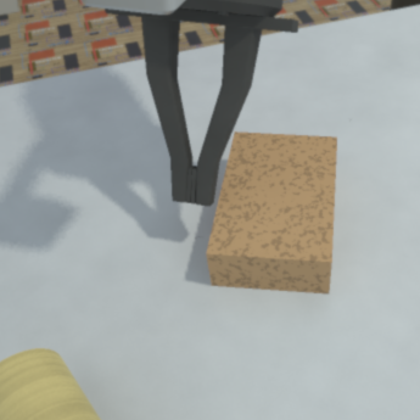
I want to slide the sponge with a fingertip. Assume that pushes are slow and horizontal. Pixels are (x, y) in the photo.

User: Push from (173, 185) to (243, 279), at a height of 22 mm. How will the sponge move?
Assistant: It slides, and turns counterclockwise by about 25° (seen from above).
